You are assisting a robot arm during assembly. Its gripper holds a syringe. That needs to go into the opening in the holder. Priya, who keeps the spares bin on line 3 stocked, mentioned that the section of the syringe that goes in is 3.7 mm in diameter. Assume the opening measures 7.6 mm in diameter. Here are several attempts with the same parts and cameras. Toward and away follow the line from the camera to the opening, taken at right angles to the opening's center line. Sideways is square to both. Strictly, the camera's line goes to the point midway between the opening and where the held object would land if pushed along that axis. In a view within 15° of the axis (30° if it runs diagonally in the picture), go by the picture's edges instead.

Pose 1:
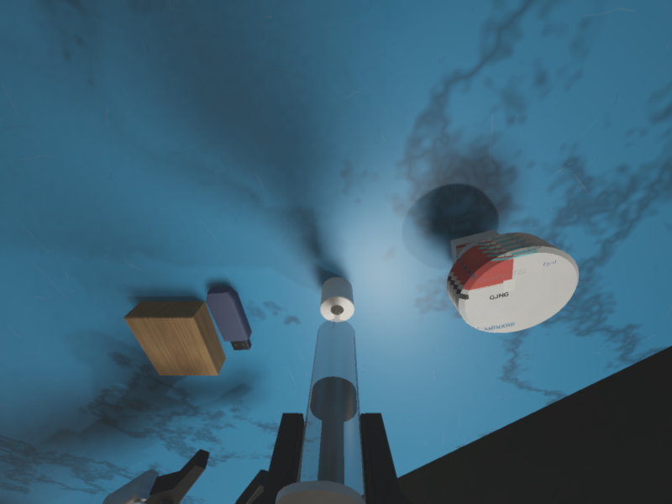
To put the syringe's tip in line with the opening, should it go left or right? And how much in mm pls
0.0 mm

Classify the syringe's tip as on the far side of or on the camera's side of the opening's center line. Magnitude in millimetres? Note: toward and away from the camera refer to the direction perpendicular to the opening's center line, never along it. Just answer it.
Far side, 1.5 mm

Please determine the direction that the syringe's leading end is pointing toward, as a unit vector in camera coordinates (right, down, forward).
[0.04, -0.38, 0.92]

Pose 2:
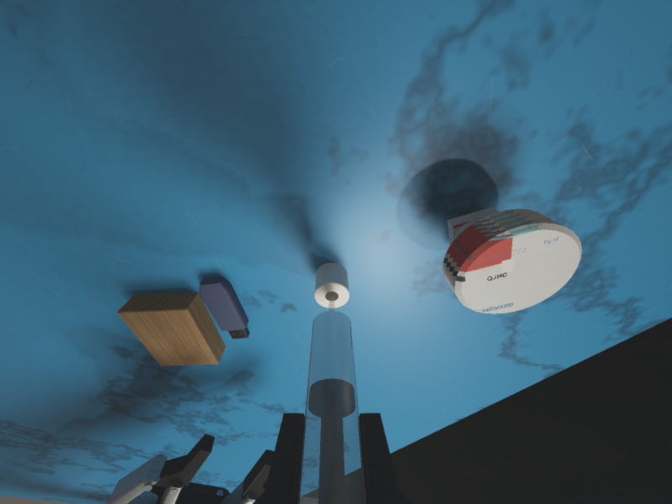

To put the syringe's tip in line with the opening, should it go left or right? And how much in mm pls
0.0 mm

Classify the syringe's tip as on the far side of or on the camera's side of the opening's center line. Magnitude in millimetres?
0.0 mm

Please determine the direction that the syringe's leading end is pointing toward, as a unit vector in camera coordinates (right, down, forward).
[0.00, -0.54, 0.84]

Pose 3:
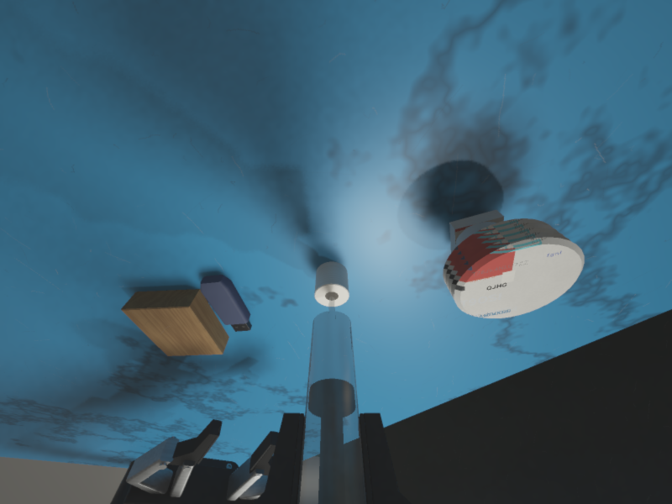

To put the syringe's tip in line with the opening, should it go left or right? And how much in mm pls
Left, 0.1 mm

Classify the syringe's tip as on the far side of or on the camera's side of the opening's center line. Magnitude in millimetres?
Camera's side, 1.2 mm

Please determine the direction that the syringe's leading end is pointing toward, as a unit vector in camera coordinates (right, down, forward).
[0.00, -0.54, 0.84]

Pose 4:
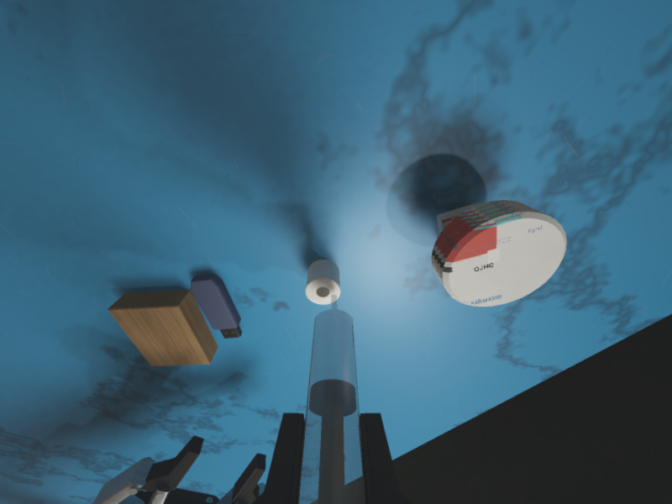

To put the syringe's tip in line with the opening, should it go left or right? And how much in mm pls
Left, 6.2 mm

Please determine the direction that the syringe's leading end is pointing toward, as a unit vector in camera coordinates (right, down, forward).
[0.02, -0.57, 0.82]

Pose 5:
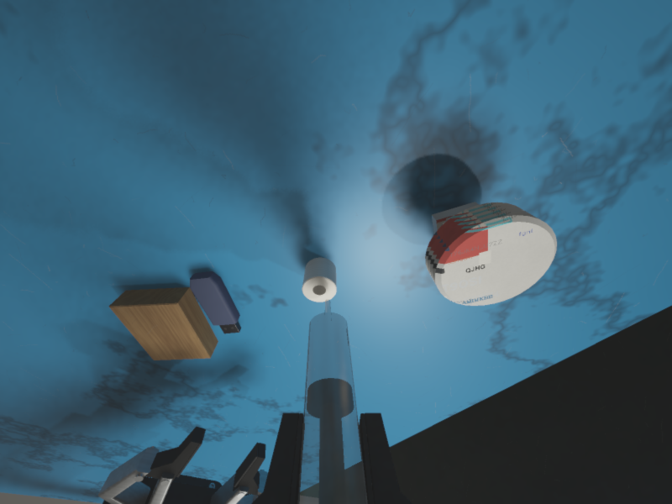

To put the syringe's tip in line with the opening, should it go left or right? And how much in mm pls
Left, 5.0 mm

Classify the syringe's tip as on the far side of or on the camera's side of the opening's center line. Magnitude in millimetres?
Far side, 2.9 mm

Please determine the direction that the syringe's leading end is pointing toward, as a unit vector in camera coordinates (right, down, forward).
[-0.03, -0.51, 0.86]

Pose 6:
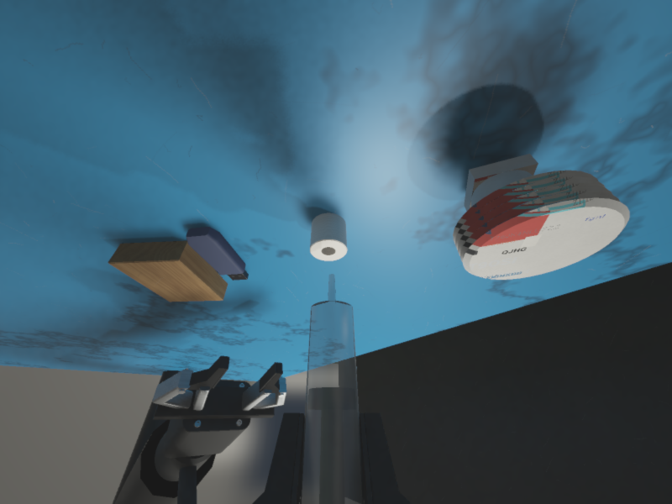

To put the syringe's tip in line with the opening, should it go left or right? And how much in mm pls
Left, 1.8 mm

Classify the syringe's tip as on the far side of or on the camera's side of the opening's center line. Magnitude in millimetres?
Camera's side, 0.2 mm

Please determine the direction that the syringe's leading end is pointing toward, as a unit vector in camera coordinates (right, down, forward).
[0.00, -0.81, 0.59]

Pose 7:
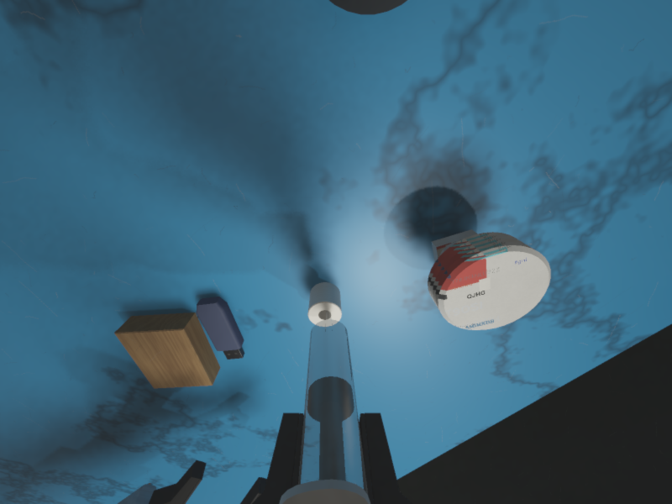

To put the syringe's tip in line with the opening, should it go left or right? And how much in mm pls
Left, 2.2 mm

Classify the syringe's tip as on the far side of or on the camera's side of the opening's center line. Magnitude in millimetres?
Camera's side, 2.1 mm

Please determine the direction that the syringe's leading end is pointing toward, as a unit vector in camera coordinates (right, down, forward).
[-0.03, -0.37, 0.93]

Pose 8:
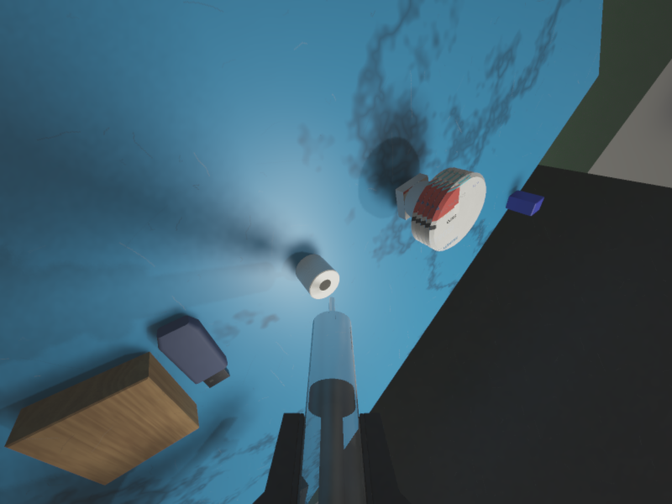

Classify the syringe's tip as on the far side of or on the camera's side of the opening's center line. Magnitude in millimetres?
Far side, 4.4 mm

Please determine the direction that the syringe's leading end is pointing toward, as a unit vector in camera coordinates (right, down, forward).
[0.00, -0.54, 0.84]
